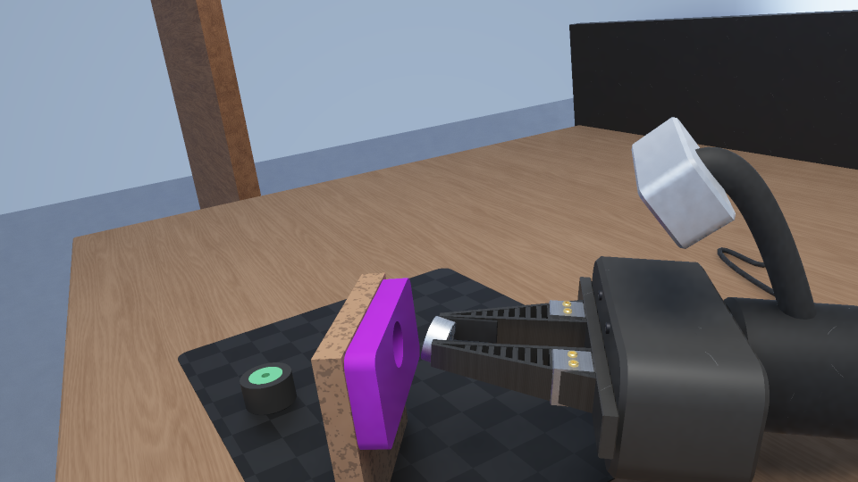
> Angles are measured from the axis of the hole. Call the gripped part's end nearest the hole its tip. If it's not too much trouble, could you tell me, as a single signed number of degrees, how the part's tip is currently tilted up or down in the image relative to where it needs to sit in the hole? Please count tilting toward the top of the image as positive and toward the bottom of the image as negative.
+22°
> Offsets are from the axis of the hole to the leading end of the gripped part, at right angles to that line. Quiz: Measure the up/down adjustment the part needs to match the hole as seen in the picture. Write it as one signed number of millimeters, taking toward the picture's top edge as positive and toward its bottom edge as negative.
-2.5 mm
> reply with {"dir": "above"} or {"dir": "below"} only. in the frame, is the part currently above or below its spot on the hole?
{"dir": "above"}
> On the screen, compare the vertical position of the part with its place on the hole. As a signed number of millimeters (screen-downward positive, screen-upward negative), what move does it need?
+2.5 mm
